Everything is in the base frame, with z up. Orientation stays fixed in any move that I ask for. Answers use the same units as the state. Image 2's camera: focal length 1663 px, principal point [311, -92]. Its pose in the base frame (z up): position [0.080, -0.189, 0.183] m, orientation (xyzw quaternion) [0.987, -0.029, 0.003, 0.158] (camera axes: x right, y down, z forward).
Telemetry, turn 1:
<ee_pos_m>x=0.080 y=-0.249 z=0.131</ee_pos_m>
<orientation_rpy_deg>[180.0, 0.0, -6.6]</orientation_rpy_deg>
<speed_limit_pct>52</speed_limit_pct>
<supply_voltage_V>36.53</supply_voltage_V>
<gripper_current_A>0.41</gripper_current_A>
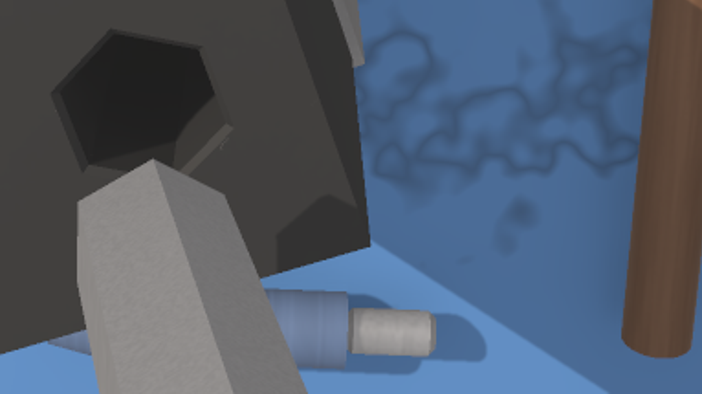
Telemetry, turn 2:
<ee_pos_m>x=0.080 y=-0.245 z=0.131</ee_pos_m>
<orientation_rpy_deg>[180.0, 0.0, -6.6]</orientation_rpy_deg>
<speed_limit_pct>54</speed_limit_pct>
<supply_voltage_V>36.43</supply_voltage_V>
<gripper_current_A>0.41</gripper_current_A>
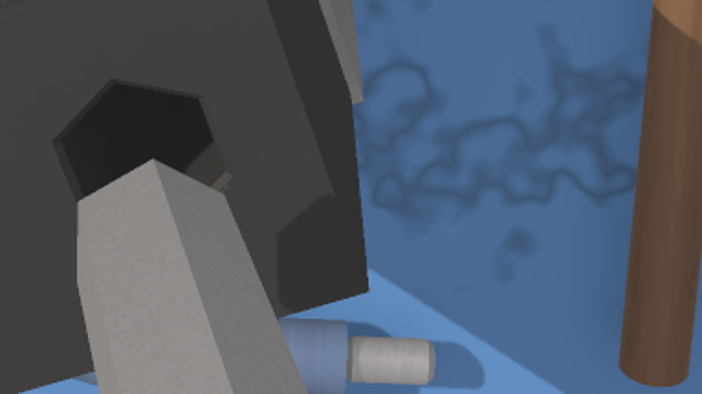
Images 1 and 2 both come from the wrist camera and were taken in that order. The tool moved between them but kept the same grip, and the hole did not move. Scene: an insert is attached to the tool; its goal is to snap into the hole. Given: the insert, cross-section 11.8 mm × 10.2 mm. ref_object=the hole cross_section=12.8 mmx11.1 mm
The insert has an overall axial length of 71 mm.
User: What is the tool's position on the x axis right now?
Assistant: 0.080

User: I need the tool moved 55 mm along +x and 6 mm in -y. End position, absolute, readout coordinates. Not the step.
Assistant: x=0.135 y=-0.251 z=0.131

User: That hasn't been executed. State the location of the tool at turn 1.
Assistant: x=0.080 y=-0.249 z=0.131

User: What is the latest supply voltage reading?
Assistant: 36.43 V
